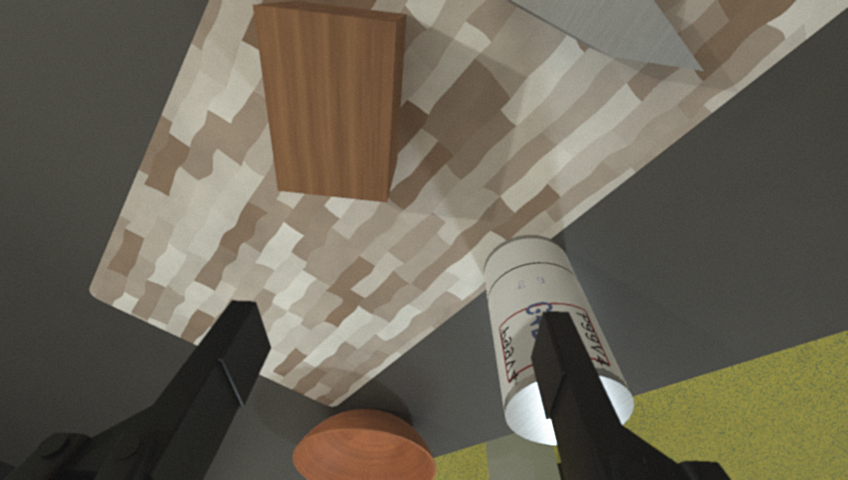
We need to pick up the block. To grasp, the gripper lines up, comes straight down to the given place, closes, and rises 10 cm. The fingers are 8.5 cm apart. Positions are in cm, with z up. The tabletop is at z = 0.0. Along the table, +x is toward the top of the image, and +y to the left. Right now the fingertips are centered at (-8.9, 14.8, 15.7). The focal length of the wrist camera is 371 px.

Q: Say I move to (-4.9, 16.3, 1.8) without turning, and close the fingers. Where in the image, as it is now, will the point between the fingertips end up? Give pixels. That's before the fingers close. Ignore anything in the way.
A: (392, 91)

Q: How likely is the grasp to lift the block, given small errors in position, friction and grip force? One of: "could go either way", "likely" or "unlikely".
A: unlikely
